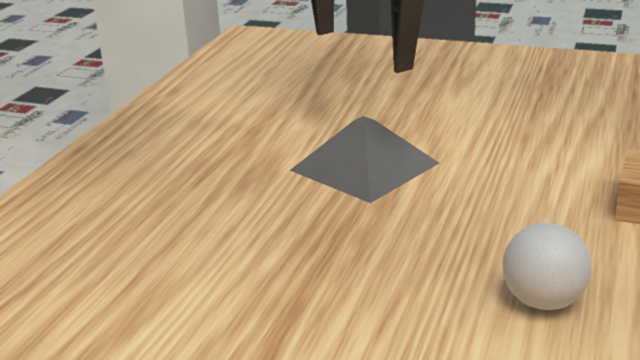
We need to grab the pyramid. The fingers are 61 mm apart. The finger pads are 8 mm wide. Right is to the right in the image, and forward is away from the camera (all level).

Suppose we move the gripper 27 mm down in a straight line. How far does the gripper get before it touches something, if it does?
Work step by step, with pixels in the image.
Path of the gripper's tip: (362, 50) to (363, 105)
Height above the table: 58 mm to 32 mm
Nothing is in the way.
Answer: All the way
